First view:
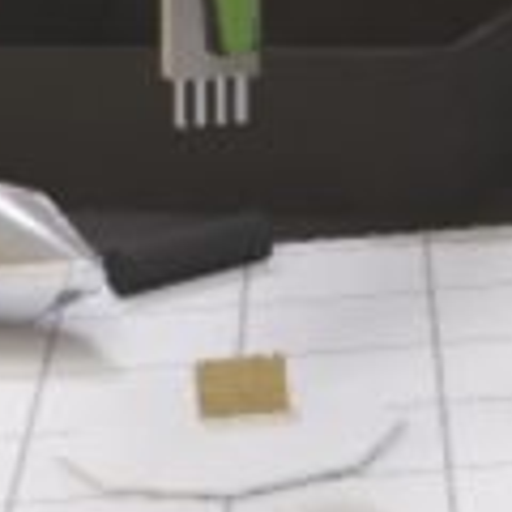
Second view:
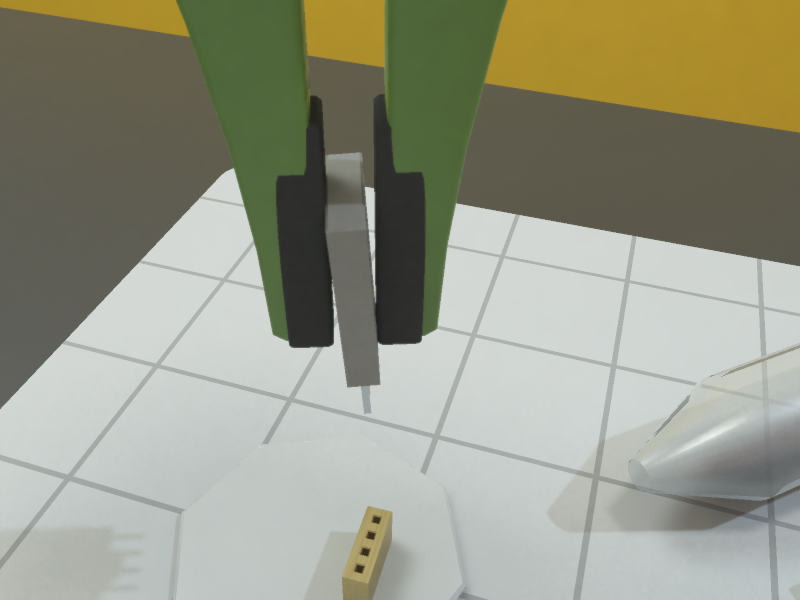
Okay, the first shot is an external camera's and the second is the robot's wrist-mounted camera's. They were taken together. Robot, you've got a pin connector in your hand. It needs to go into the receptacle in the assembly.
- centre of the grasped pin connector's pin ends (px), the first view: (210, 123)
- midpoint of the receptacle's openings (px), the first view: (239, 360)
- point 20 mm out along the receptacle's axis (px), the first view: (227, 245)
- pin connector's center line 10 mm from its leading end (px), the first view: (210, 63)
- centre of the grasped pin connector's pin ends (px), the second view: (366, 382)
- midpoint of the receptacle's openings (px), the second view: (368, 543)
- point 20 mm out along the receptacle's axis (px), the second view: (366, 473)
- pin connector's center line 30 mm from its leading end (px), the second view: (348, 225)
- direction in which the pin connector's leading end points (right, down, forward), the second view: [0.04, 0.71, 0.70]
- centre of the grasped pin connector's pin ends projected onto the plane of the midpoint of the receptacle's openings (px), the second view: (369, 539)
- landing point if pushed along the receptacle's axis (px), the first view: (234, 360)
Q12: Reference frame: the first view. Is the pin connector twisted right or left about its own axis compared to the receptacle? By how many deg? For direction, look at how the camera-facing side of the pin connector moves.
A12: right, 19°
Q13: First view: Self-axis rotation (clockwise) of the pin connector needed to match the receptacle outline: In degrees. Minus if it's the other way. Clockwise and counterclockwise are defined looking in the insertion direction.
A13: +19
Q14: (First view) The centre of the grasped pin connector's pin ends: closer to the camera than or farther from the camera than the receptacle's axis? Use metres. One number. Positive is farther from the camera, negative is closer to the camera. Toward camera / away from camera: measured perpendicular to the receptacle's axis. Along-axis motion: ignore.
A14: 0.000
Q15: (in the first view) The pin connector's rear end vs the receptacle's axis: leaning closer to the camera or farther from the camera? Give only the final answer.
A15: closer
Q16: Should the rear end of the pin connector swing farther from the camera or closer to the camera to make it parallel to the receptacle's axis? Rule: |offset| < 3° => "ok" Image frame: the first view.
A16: ok
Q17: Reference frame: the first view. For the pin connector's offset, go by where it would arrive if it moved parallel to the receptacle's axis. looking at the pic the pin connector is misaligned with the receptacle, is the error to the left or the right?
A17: to the left
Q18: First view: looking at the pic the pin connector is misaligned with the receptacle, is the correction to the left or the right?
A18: to the right
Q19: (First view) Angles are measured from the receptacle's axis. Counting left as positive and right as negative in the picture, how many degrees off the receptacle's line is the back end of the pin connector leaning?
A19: -5°
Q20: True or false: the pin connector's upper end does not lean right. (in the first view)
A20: false
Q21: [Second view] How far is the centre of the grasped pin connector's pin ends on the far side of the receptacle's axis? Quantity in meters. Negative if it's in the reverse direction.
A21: +0.001
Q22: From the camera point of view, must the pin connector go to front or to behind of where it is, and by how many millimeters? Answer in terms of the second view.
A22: To front, 1 mm
